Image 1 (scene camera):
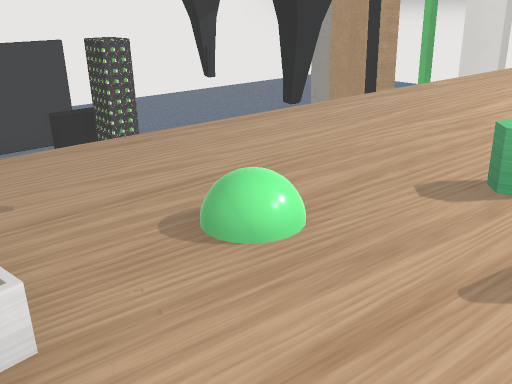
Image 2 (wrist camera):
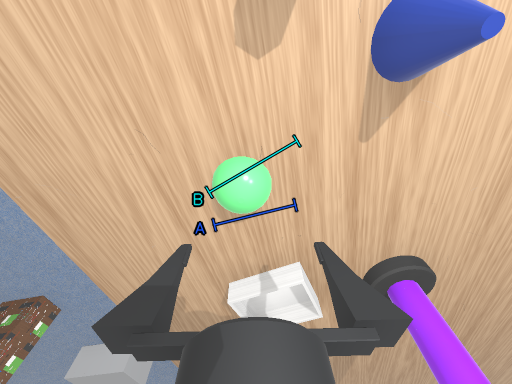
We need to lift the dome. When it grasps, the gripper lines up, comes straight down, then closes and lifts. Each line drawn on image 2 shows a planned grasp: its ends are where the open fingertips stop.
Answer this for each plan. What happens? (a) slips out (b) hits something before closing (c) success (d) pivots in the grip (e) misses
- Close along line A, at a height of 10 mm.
e
